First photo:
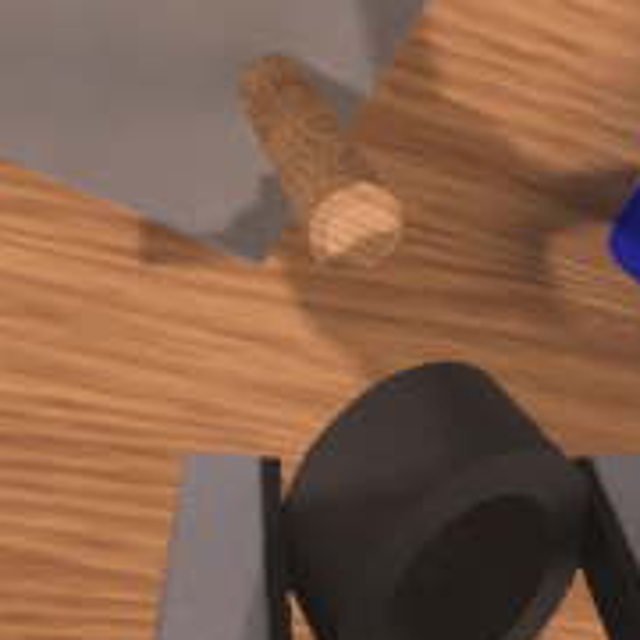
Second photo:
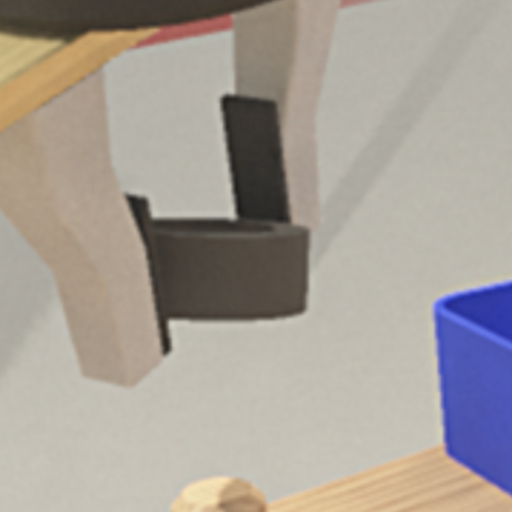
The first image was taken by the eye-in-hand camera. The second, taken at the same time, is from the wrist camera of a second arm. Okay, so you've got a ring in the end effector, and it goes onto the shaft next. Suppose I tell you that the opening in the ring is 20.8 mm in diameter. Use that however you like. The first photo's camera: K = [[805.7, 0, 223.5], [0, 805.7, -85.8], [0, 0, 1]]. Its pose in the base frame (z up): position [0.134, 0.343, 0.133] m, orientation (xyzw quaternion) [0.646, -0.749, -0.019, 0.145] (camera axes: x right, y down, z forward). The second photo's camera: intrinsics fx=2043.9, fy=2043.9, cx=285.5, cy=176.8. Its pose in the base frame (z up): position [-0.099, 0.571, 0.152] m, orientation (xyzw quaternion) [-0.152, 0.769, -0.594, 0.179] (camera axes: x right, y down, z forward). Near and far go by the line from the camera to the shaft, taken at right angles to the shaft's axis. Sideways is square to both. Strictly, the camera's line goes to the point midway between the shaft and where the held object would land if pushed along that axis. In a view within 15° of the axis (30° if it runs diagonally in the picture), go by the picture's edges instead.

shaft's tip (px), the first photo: (361, 236)
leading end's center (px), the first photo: (399, 483)
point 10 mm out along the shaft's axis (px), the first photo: (386, 279)
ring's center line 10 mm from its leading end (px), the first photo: (458, 568)
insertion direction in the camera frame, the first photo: [-0.19, -0.22, 0.96]
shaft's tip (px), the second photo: (217, 490)
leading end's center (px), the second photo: (204, 307)
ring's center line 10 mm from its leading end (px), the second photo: (206, 240)
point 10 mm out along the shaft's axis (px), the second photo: (210, 431)
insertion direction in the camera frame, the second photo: [0.09, 0.97, 0.23]
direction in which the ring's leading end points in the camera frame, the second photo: [-0.03, 1.00, 0.07]
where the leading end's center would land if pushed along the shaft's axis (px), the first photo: (310, 285)

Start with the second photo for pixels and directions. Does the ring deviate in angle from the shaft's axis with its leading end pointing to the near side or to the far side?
near side

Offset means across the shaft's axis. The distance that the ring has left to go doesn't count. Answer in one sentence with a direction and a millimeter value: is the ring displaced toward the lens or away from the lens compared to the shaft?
It is displaced 11 mm toward the lens.

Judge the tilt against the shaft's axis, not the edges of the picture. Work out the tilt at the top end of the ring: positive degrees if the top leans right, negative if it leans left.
+7.9°

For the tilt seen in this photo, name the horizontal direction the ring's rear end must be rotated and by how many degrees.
Left, 7.9°

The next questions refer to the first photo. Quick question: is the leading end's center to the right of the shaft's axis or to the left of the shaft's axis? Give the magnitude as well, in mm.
left, 10 mm

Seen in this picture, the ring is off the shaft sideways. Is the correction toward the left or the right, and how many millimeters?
Toward the right, 10 mm
